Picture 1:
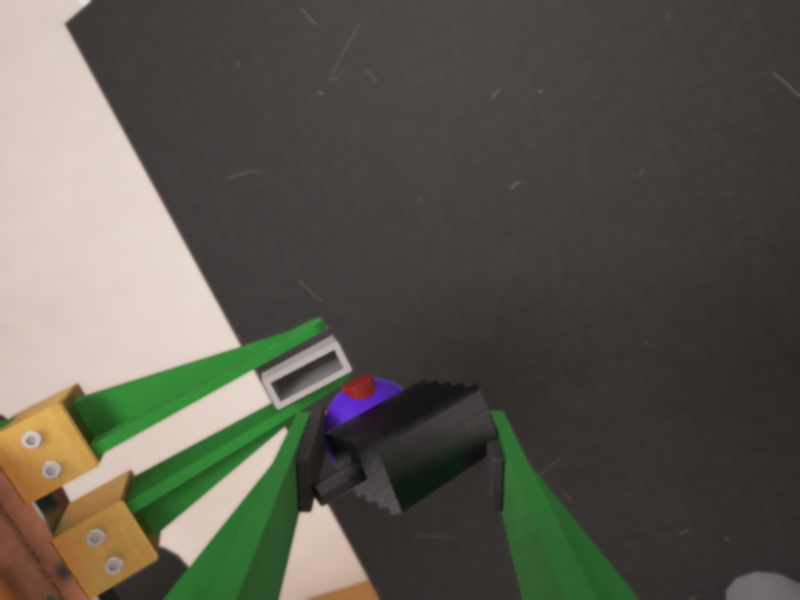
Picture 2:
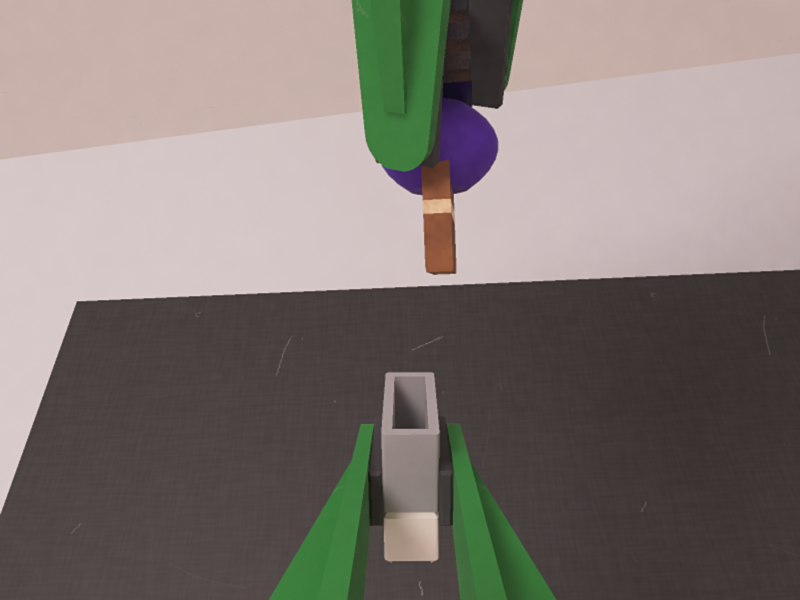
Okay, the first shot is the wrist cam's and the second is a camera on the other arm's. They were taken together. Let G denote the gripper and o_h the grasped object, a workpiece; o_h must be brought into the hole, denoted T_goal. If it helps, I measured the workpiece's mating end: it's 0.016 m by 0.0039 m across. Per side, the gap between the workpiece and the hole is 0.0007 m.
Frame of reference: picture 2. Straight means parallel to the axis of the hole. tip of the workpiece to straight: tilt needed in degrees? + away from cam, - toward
+18°
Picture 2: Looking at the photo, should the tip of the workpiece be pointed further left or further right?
It should be pointed further left.
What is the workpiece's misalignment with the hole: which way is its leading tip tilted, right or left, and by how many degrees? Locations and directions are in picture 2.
Right, 2 degrees
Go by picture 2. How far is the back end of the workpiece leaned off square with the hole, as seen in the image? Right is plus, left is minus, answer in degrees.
-2°
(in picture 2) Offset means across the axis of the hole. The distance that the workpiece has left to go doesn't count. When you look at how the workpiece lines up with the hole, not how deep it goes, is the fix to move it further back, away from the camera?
No
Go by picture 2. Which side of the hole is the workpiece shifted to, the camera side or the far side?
The far side, 1.5 mm.
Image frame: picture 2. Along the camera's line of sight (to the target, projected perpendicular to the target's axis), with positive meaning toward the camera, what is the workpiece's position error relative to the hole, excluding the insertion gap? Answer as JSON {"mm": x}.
{"mm": -1.5}
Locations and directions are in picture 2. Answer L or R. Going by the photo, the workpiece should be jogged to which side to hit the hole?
L
